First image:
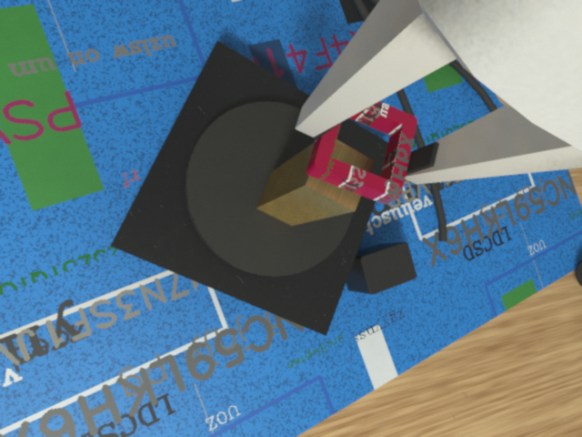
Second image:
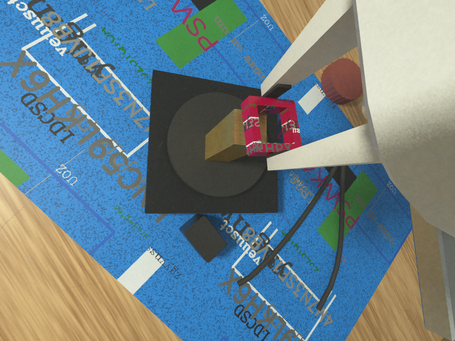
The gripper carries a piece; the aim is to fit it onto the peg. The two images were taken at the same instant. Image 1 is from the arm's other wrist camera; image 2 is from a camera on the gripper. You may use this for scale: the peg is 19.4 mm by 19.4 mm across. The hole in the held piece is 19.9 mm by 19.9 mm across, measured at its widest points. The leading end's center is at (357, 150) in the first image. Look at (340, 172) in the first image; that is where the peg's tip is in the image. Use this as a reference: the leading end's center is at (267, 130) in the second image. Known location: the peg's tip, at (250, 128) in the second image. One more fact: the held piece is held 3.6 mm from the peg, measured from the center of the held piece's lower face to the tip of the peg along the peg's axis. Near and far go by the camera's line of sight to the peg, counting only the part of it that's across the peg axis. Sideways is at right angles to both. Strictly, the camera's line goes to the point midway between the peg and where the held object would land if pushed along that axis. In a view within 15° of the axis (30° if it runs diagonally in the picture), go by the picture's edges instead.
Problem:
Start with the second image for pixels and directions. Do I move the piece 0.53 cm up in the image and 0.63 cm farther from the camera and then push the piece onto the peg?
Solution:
Not yet. That move goes the wrong way. Tilt the piece's tail end 3 deg down in the image and 6 deg closer to the camera, pivoting on its leading end. Turn it 5 deg clockwise, as seen from its tail end. Move the piece 0.53 cm up in the image and 0.63 cm closer to the camera. Then push it straight on.
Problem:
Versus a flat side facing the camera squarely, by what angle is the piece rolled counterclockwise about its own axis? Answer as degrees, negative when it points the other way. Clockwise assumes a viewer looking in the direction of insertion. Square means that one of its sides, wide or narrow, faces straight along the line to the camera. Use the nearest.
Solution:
-29
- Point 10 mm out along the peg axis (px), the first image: (355, 166)
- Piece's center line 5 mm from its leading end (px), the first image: (363, 144)
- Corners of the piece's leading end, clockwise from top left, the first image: (327, 95), (404, 128), (387, 205), (304, 174)
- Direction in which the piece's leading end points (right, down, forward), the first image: [-0.27, 0.20, 0.94]
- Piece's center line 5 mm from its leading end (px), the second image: (272, 126)
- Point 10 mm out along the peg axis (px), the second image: (259, 123)
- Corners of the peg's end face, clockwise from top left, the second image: (234, 108), (266, 113), (266, 147), (234, 144)
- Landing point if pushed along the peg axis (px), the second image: (264, 131)
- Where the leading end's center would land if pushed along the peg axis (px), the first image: (352, 152)
